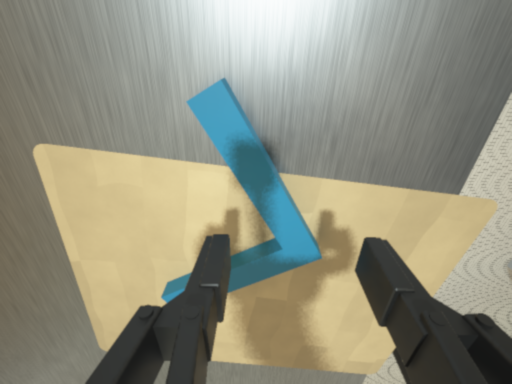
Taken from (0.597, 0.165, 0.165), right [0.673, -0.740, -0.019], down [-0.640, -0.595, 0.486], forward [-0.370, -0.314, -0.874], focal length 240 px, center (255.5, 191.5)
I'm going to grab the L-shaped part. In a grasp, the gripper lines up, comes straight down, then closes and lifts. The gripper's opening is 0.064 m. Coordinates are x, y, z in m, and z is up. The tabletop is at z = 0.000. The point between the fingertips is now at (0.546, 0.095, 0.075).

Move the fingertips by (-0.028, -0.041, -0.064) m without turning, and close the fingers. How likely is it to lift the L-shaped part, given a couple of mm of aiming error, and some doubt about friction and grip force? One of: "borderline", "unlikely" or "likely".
borderline

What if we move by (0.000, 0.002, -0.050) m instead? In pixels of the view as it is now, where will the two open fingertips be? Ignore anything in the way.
(236, 198) and (330, 200)

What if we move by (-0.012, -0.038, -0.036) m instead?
(268, 253) and (360, 255)
